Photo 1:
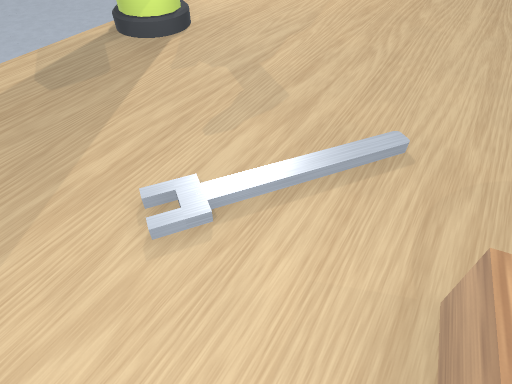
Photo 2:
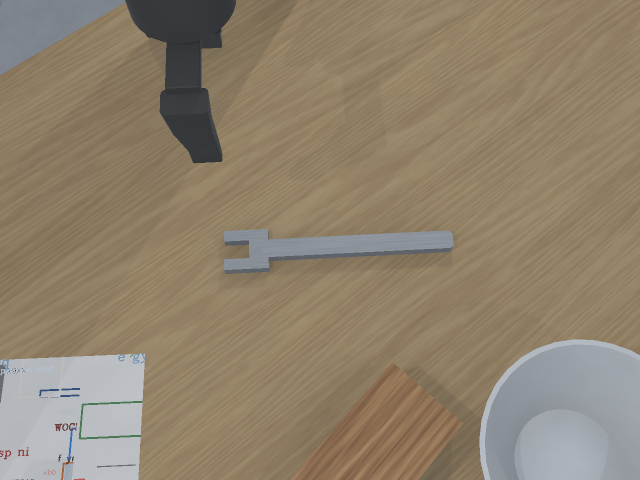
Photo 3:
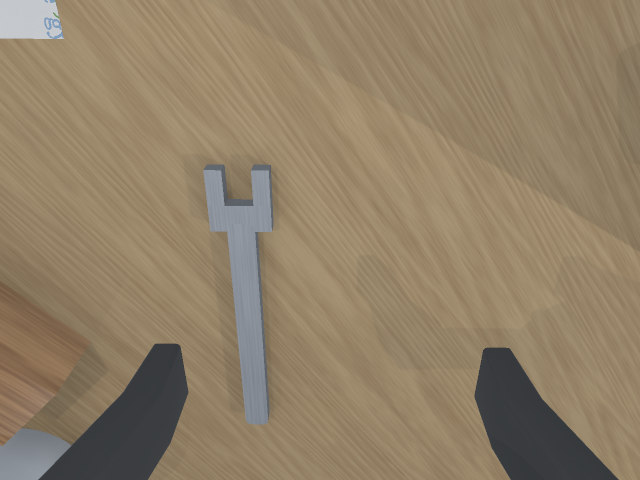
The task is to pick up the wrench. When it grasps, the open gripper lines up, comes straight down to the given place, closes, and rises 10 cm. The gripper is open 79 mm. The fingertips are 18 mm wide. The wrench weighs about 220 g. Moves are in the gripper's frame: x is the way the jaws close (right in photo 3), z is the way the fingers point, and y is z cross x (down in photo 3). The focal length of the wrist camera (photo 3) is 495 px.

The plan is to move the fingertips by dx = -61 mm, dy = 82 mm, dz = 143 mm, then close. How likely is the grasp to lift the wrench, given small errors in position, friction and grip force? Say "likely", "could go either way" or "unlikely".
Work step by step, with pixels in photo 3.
Open fingertips: [165, 305] and [295, 307]
Their height above the table: 2 mm
Way in: clear.
The fingers overlap it by 7 mm from their tips.
Width at the pads: 15 mm
Once gripped, the pads press on it head-on.
Weight: about 220 g
Center of mass: [248, 299], 7 mm horizontally from the middle of where it's gripped
The pads can hold that.
Answer: likely

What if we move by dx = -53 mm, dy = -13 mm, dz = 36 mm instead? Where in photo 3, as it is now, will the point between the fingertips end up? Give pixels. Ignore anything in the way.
[167, 260]

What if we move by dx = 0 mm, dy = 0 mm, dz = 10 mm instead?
[330, 347]

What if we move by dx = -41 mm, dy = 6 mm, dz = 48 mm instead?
[217, 289]

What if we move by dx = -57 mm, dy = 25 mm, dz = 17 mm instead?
[153, 390]

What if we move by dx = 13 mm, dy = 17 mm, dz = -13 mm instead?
[378, 458]

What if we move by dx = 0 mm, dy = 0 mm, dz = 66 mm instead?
[331, 251]

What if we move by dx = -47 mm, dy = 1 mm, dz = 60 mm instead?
[206, 261]
